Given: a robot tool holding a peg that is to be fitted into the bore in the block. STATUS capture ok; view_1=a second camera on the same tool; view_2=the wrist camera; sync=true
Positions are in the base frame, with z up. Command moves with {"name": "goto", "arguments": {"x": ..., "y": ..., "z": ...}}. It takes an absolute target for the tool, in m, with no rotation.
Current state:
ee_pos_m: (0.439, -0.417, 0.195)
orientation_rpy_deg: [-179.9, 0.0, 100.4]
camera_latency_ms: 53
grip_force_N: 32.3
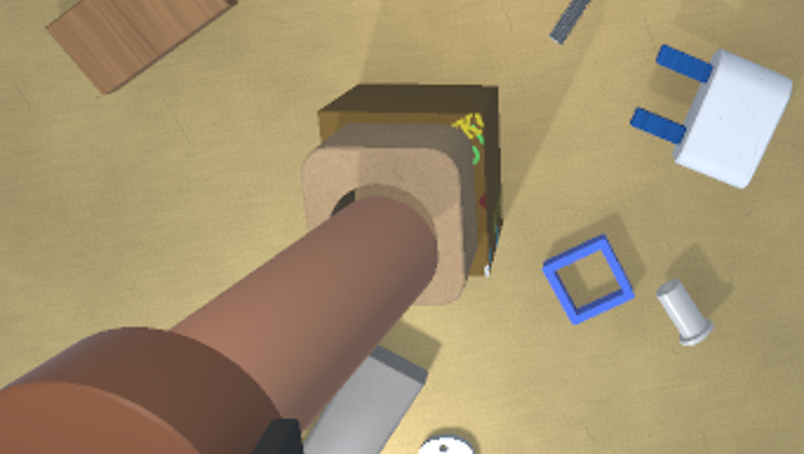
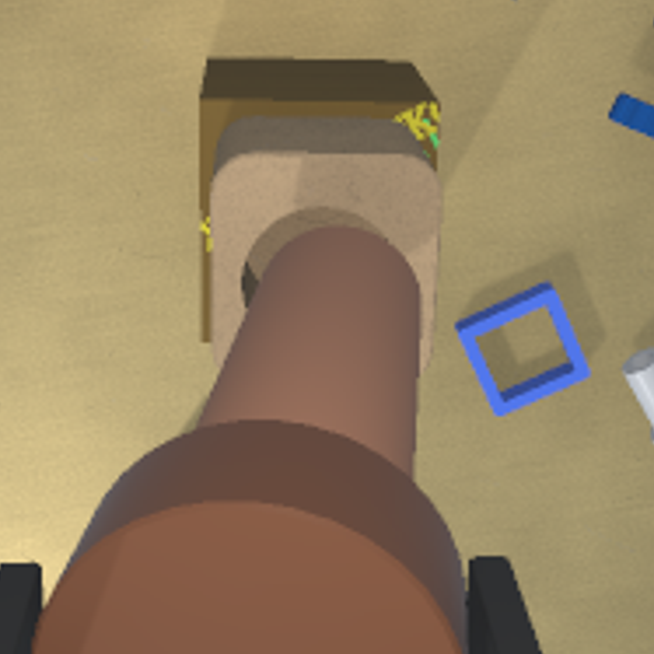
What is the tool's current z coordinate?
0.195
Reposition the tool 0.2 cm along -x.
{"name": "goto", "arguments": {"x": 0.437, "y": -0.417, "z": 0.195}}
